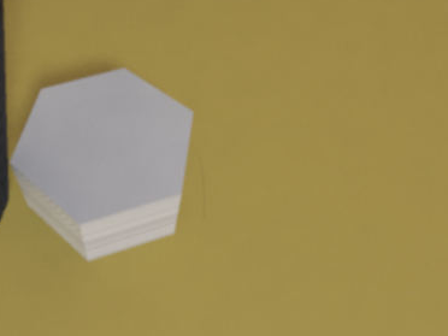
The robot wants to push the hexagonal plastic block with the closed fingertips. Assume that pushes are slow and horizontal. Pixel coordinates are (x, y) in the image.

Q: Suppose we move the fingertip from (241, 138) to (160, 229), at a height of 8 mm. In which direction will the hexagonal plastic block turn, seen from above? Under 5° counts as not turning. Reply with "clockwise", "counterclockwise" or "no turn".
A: clockwise
